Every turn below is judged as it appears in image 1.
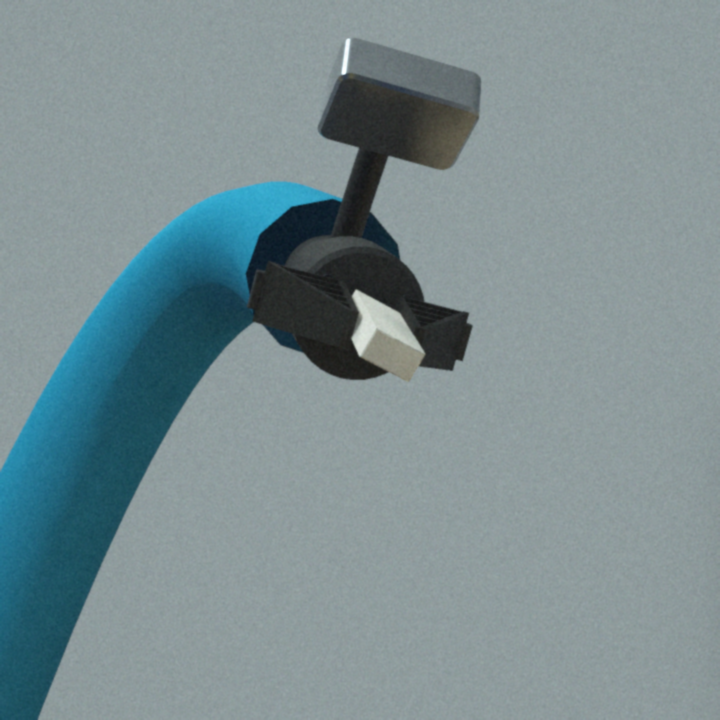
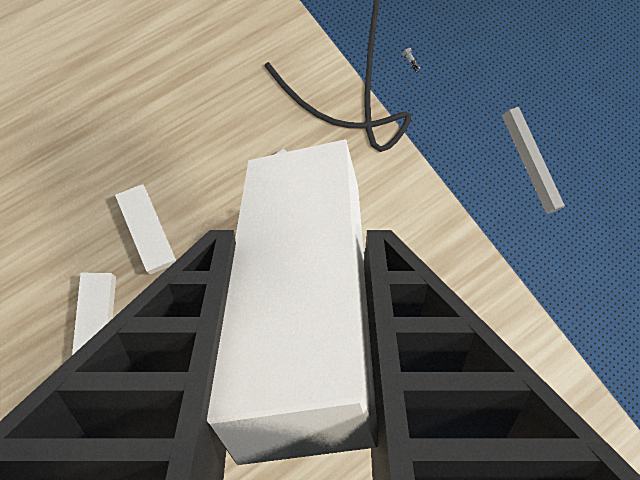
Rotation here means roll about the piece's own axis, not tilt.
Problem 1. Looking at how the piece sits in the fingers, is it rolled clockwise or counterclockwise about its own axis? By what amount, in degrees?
14 deg clockwise
